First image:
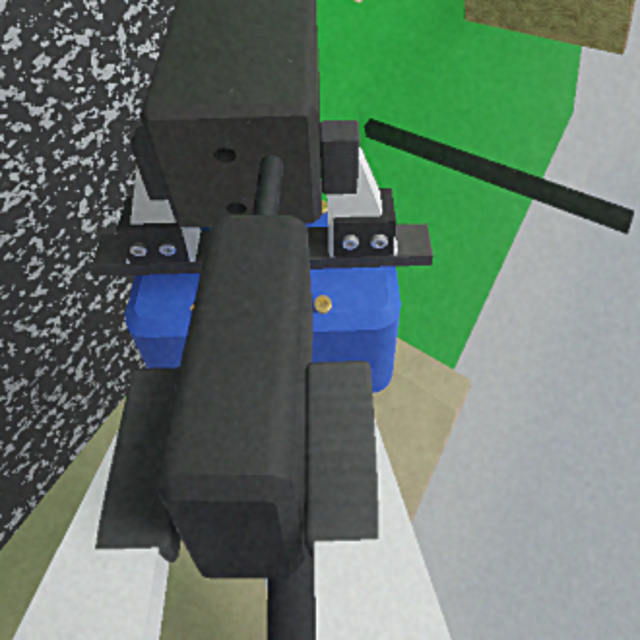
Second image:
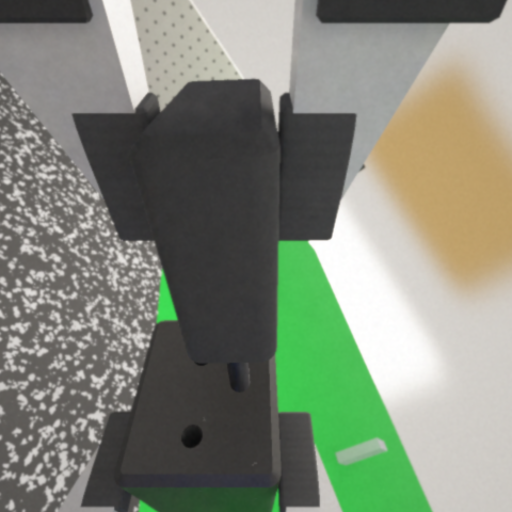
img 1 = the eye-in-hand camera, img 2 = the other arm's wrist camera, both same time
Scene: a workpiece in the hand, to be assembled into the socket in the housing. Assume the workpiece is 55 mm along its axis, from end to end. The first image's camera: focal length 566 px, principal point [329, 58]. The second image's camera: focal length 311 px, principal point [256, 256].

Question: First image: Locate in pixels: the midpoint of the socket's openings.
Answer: [231, 183]
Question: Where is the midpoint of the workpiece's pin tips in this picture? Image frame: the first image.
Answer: [275, 195]
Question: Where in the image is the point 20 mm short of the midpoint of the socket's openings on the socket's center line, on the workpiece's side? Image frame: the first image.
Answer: [220, 266]
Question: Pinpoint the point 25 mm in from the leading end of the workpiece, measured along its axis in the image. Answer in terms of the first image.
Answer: [262, 312]
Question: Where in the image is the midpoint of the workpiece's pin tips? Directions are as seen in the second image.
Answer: [241, 347]
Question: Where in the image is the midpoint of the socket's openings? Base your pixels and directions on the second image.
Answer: [197, 393]
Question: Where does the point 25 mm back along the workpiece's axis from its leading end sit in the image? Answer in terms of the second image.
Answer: [233, 269]
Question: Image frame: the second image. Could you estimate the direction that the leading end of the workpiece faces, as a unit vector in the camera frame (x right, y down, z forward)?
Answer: [0.03, 0.78, 0.62]
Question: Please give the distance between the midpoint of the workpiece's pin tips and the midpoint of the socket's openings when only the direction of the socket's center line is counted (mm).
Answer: 9.1 mm
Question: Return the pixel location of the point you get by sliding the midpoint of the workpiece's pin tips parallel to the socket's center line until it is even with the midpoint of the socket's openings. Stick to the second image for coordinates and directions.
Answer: [242, 364]
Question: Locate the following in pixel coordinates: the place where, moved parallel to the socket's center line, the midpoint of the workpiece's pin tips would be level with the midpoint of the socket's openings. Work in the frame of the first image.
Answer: [277, 160]
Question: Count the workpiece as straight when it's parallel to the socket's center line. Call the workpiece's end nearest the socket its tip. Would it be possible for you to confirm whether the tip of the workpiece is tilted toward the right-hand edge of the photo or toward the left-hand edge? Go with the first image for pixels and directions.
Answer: It is tilted toward the right-hand edge.
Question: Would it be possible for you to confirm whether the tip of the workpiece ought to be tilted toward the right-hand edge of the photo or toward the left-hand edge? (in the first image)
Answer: It ought to be tilted toward the left-hand edge.
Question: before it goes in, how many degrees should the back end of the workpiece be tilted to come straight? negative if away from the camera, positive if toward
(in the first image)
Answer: -5°
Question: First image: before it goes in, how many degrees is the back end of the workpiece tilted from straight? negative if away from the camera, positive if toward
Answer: +5°
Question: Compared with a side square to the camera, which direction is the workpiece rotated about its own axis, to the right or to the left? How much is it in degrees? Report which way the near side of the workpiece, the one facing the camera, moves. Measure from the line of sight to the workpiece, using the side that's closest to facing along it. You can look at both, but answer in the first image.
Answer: Left, 9 degrees
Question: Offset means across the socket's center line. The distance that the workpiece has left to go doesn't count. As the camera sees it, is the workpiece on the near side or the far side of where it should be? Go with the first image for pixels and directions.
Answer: the near side
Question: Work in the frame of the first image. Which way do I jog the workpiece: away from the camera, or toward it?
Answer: away
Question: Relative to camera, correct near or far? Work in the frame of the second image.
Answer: Near
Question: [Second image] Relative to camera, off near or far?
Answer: Far
